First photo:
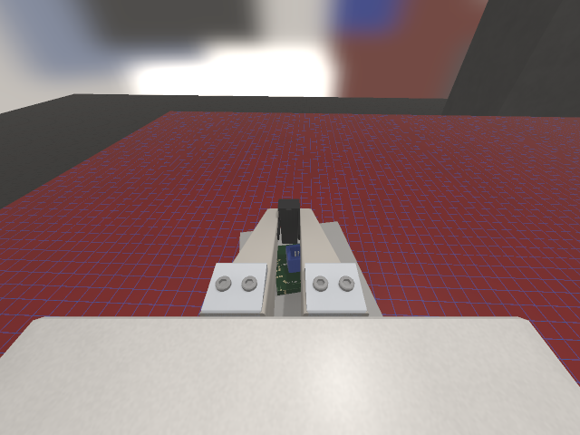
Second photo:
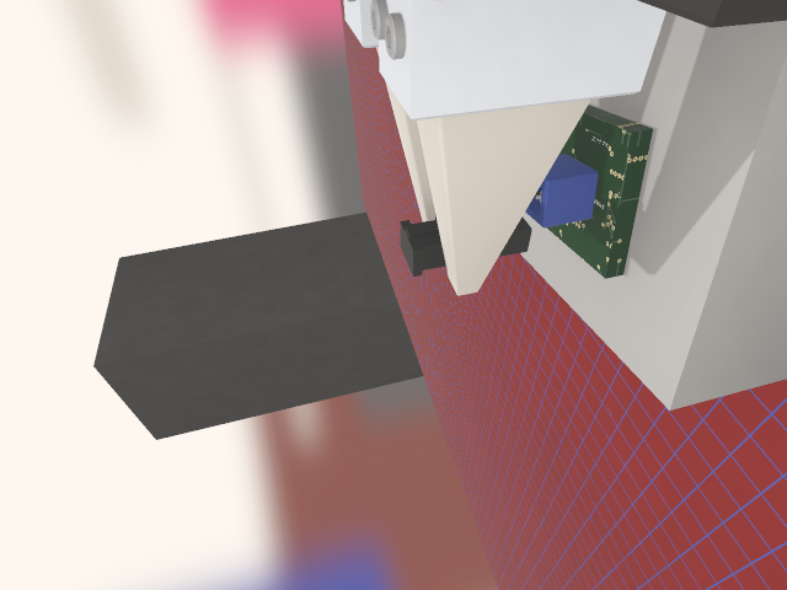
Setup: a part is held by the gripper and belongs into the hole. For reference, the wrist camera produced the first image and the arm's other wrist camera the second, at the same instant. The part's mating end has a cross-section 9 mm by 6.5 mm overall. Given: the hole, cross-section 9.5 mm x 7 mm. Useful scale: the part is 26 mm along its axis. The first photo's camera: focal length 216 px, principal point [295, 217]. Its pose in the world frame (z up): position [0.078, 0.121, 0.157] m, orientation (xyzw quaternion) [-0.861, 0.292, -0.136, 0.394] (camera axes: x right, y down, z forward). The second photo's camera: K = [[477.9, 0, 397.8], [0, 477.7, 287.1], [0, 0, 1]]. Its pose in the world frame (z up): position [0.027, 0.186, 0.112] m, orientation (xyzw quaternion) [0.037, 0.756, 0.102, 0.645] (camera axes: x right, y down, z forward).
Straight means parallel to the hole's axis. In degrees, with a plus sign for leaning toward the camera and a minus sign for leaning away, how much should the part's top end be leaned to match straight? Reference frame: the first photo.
-2°

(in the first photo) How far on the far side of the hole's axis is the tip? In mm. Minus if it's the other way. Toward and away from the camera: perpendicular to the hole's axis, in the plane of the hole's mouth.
5.1

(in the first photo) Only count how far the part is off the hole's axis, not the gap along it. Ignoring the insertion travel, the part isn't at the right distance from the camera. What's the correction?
Bring it closer to the camera.

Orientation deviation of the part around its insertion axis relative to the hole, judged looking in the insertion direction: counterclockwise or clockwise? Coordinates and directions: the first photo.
clockwise

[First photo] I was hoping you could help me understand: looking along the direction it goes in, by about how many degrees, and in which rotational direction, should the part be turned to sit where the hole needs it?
10° counterclockwise

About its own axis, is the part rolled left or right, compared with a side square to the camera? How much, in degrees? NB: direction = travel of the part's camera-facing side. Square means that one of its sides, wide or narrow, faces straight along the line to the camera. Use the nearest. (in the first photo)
2° left

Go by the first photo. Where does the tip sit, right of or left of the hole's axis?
Left

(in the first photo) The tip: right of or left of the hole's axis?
Left
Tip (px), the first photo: [289, 239]
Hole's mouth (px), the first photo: [298, 251]
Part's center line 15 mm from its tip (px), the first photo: [289, 220]
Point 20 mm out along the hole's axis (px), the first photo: [299, 224]
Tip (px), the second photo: [521, 229]
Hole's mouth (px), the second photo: [530, 194]
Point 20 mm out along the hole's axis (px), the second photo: [445, 210]
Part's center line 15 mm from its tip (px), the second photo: [457, 240]
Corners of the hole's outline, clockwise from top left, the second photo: [522, 172], [542, 187], [539, 217], [520, 201]
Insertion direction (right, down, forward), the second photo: [0.97, -0.20, 0.15]
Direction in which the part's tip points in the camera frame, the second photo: [0.97, -0.18, 0.17]
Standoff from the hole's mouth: 3.8 mm
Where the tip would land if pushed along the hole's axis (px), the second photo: [537, 226]
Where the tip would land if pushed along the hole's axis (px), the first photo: [290, 244]
